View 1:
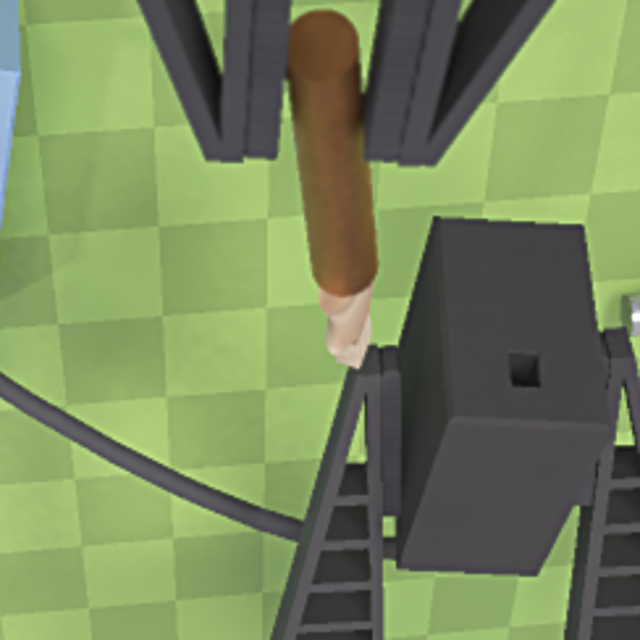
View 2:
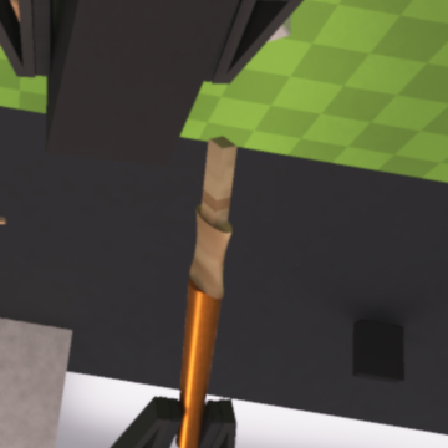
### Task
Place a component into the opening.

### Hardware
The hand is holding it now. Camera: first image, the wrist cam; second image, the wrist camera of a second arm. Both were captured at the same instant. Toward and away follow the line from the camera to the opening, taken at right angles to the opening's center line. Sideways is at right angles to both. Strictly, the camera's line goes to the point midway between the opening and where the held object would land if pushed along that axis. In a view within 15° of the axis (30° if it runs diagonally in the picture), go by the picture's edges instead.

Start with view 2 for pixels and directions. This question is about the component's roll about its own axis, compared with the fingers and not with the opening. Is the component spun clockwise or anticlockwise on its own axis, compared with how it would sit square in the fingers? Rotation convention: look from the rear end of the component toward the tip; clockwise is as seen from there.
clockwise
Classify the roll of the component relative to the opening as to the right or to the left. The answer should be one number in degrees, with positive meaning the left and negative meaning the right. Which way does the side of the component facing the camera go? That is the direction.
-20
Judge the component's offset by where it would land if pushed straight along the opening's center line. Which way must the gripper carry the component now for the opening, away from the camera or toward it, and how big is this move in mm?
Toward the camera, 7.3 mm.
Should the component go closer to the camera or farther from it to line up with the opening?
Closer
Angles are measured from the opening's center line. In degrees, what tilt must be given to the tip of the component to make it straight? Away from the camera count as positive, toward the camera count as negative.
-17°
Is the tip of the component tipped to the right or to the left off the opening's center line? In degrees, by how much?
left, 17°
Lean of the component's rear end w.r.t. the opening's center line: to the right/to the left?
right
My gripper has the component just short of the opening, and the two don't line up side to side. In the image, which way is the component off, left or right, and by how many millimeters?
Right, 17.8 mm
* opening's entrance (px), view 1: (524, 369)
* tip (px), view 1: (353, 348)
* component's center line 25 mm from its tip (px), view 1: (345, 274)
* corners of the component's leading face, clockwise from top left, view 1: (348, 328), (371, 335), (359, 369), (336, 361)
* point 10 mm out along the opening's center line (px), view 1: (547, 312)
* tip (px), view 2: (222, 142)
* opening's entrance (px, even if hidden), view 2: (105, 126)
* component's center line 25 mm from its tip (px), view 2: (207, 270)
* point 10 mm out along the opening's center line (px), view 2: (92, 168)
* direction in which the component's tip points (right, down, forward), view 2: [-0.03, -0.82, -0.57]
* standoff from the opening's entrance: 1.2 mm
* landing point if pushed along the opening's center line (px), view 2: (225, 136)
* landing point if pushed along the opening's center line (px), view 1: (352, 355)
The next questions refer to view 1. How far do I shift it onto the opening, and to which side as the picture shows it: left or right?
18.6 mm to the right
